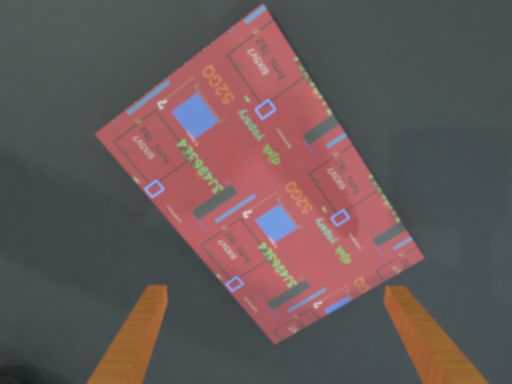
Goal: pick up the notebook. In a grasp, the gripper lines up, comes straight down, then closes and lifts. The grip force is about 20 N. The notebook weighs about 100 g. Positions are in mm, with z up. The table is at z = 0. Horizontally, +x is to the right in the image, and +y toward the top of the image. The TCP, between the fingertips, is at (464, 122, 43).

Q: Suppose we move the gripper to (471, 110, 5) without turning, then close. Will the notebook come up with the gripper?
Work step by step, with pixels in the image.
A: Open fingertips: (199, 270) and (371, 270)
Their height above the table: 5 mm
Way in: a finger hits the notebook at (387, 271).
Answer: No.
